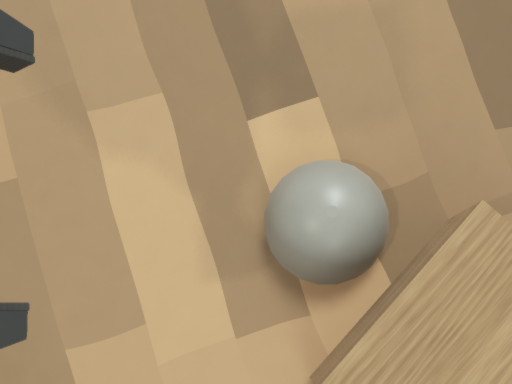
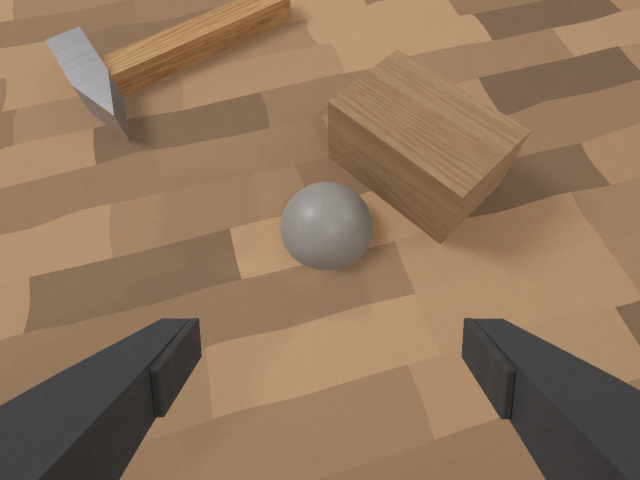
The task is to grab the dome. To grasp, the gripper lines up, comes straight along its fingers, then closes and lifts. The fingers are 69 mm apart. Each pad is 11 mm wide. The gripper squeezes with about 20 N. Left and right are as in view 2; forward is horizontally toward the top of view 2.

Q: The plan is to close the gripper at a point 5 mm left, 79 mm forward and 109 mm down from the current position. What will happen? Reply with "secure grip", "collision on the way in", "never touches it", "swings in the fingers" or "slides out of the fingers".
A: slides out of the fingers
